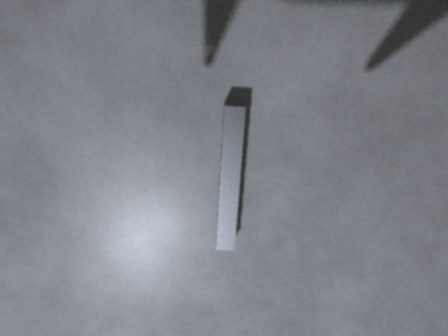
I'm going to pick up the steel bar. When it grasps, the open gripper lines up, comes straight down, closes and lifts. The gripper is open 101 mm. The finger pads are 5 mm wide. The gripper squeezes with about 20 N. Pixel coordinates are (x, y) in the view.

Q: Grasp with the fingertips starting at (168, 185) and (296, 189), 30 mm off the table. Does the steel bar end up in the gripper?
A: No.
